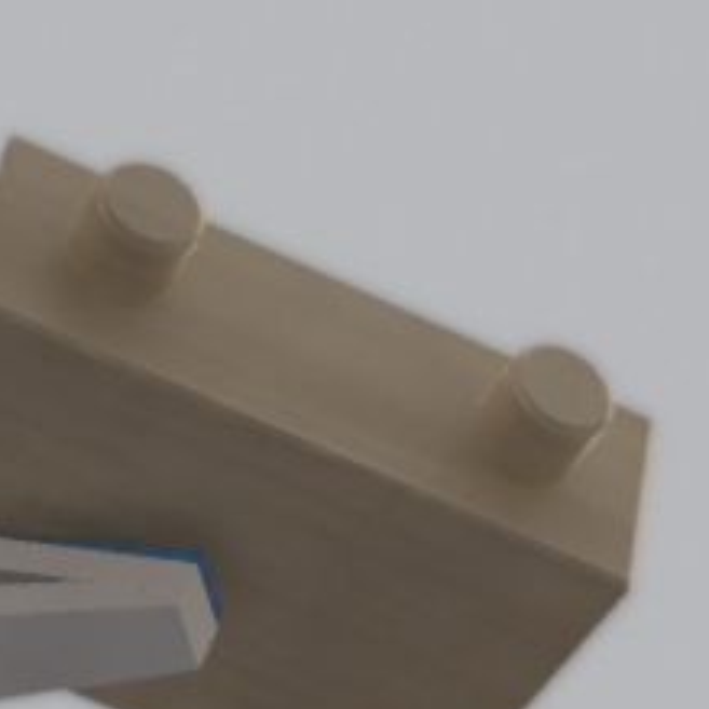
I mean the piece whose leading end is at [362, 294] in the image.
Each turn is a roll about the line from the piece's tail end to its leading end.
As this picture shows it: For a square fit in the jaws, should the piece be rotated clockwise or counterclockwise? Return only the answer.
Clockwise
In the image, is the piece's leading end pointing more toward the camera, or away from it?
Toward
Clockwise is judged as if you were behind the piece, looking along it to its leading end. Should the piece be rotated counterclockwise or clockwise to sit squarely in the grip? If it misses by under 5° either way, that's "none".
Counterclockwise
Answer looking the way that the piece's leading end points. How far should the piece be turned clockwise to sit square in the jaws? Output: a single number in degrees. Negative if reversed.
-7.8
